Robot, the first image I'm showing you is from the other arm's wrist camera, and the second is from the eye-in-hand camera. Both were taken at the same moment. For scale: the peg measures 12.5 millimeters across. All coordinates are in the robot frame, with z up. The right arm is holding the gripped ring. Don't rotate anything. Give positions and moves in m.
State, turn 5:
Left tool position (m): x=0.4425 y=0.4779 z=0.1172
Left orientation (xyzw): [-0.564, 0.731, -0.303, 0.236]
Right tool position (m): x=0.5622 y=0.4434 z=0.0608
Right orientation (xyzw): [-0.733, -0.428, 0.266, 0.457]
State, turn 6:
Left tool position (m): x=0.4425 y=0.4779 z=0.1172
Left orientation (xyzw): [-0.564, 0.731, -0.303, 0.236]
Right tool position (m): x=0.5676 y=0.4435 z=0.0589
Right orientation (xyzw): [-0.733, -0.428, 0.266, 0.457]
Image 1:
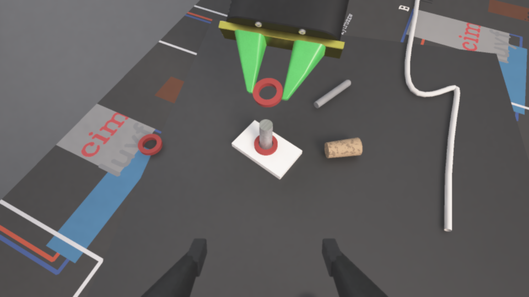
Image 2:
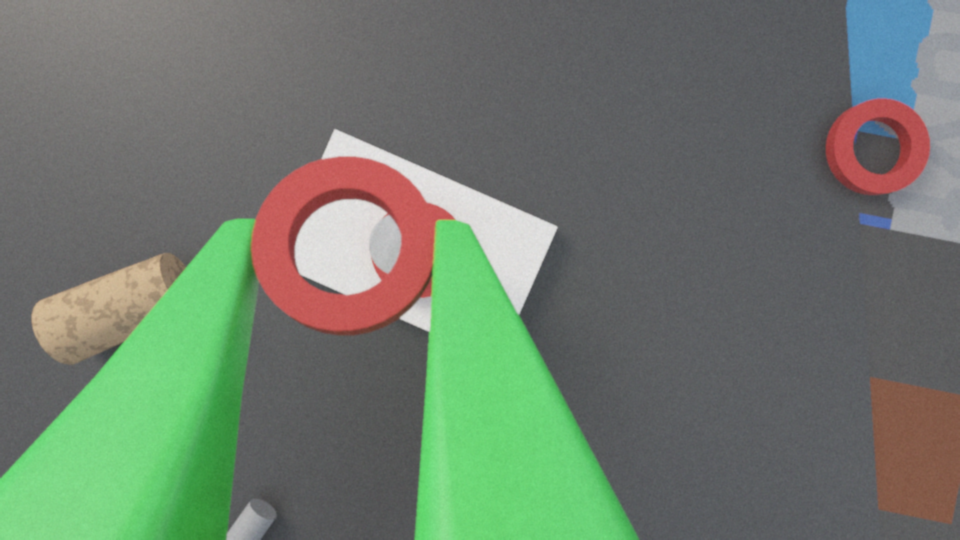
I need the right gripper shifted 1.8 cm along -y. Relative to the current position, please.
x=0.0000 y=-0.0180 z=0.0000

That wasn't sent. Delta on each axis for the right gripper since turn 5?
x=0.0054 y=0.0001 z=-0.0019

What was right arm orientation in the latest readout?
[-0.733, -0.428, 0.266, 0.457]
